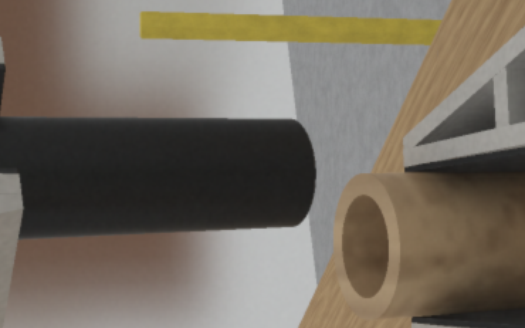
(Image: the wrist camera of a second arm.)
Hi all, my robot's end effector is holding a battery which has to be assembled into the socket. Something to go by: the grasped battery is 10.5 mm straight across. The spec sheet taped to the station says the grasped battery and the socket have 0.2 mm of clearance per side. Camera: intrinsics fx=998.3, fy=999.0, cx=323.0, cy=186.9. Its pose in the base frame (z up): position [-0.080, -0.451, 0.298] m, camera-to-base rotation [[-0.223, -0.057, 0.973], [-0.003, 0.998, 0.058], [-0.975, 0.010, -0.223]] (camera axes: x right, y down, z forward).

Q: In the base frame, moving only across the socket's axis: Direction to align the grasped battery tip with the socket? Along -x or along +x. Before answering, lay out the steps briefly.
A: Move down in the image ≈ 7.6 mm, along [-0.09, 1.00, -0.01]
Move farther from the camera ≈ 5.3 mm, along [0.98, 0.09, 0.20]
x: 7.6 × -0.09 + 5.3 × 0.98 = 4.5 mm
=> +x

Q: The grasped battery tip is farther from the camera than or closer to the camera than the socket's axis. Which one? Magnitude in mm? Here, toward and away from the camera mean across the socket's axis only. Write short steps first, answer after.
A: Tip at [294, 172], socket at [364, 246]
Gap along the axis ≈ 10.1 mm
Pushed straight in, it lands at [386, 172]
Its miss has a component of 23.7 px closer to the camera
Scale that way ≈ 4.46 px/mm
Offset = 23.7 / 4.46 = 5.3 mm
=> Closer, 5.3 mm

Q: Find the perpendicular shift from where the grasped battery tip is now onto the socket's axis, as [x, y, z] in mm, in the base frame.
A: [4.5, 8.1, 1.0]

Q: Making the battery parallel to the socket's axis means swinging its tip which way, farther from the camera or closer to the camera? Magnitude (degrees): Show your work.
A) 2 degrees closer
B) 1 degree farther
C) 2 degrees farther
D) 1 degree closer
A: Tip at [294, 172]
20 mm back along its center line: [89, 176]
If it were straight, that would be at [87, 174]
The difference has a component of 1.9 px closer to the camera
At about 2.34 px/mm, that's 1.9 / 2.34 = 0.8 mm
Its rear end leans asin(0.8 / 20) = 2° that way, so its tip points farther from the camera
=> A

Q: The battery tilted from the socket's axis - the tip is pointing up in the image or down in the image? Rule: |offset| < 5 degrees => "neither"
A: neither

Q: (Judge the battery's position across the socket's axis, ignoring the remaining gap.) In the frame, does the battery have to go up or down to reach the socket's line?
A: It has to go down in the frame.

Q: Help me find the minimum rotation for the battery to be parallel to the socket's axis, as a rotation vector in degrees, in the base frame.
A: [0, 2, 0]

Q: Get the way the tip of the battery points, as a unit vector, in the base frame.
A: [0.24, 0.00, -0.97]

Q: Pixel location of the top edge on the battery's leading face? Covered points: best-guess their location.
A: [292, 121]

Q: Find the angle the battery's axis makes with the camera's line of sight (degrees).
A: 65 degrees

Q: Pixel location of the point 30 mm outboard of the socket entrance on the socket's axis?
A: [78, 258]

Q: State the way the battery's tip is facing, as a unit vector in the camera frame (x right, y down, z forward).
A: [0.89, -0.02, 0.45]

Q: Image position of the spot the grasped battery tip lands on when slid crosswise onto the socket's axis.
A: [276, 250]
